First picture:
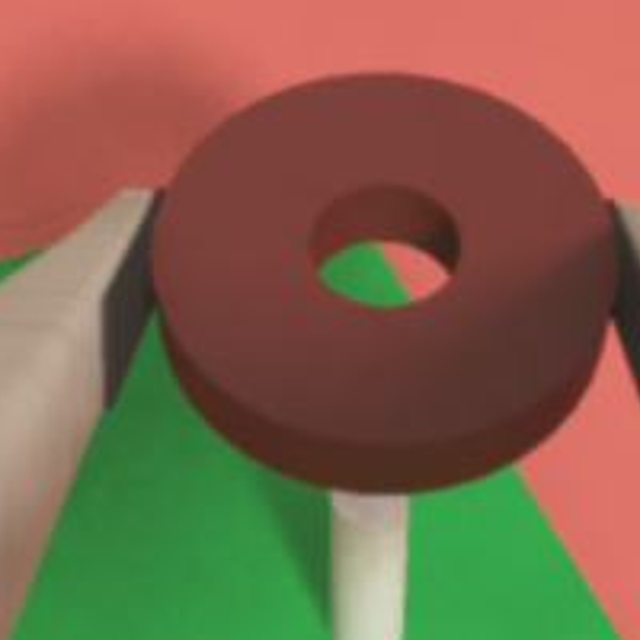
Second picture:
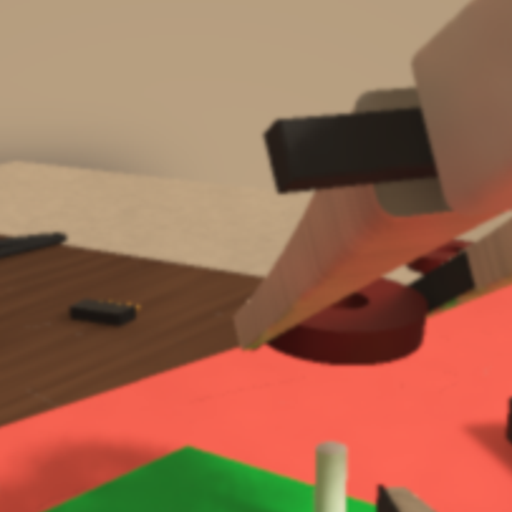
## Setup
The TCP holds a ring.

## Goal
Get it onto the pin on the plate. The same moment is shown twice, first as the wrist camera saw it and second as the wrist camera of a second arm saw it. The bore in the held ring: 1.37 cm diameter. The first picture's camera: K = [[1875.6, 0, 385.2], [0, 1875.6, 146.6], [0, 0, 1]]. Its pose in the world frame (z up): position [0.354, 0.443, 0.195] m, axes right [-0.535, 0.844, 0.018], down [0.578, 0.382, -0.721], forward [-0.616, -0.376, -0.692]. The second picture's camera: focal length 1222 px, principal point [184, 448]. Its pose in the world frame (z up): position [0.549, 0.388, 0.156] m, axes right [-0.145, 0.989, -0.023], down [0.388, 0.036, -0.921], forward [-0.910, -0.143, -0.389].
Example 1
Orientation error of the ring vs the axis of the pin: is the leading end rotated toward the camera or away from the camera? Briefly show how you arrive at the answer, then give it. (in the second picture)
If it were straight, the ring would be seen about 72° from end-on
It's seen about 68° from end-on
Its upper end leans 72 - 68 = 4° toward the camera, so its leading end points away from the camera
So: away
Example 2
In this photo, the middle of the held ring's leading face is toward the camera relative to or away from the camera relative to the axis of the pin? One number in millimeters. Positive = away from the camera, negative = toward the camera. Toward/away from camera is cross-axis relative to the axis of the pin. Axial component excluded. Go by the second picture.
-0.1
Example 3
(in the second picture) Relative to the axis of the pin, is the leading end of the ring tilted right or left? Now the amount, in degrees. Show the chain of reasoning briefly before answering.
Leading end at [338, 332]
10 mm back along its center line: [341, 294]
If it were straight, that would be at [339, 293]
The difference has a component of 2.4 px right
At about 4.09 px/mm, that's 2.4 / 4.09 = 0.6 mm
Its upper end leans asin(0.6 / 10) = 3° that way, so its leading end points left
So: left, 3°
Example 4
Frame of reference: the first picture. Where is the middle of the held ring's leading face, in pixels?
[382, 300]
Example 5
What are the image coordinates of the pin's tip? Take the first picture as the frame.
[369, 493]
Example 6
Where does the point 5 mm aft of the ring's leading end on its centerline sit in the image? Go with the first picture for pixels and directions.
[384, 268]
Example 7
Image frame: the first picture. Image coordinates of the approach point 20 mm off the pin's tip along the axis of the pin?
[372, 372]
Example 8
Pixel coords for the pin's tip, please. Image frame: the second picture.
[331, 447]
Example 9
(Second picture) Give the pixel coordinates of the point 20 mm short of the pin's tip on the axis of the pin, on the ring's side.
[333, 375]
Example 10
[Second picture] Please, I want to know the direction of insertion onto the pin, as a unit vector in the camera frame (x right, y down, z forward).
[0.02, 0.92, 0.39]
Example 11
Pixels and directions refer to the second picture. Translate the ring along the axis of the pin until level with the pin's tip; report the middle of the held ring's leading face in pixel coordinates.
[335, 447]
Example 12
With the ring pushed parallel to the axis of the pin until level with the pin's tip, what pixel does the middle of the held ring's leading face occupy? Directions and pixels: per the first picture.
[377, 498]
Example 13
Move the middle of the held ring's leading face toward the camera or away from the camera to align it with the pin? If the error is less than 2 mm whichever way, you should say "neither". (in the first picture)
neither
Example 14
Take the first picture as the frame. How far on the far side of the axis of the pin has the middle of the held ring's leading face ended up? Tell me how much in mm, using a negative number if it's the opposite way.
-0.6
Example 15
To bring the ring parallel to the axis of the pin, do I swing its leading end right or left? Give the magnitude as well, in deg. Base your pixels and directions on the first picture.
right, 1°
